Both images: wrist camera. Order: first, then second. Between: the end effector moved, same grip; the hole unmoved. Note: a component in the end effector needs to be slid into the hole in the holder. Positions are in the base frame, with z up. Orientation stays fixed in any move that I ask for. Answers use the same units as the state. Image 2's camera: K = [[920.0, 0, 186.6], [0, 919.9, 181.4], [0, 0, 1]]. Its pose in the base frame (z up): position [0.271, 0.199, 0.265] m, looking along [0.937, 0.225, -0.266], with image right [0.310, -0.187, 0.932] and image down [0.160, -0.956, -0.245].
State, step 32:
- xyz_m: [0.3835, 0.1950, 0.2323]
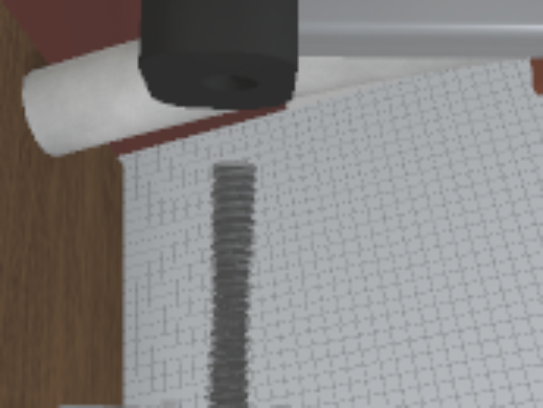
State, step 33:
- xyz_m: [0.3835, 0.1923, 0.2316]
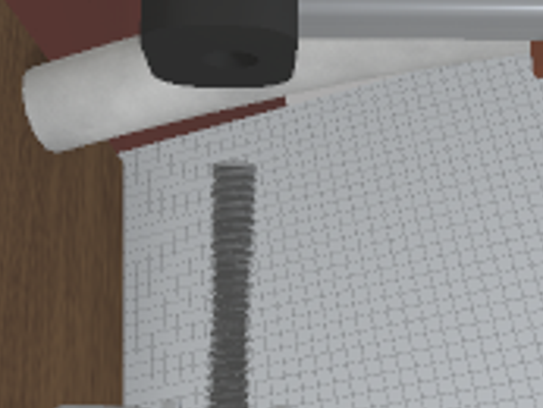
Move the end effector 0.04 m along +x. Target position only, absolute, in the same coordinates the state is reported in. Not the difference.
[0.4235, 0.1923, 0.2316]
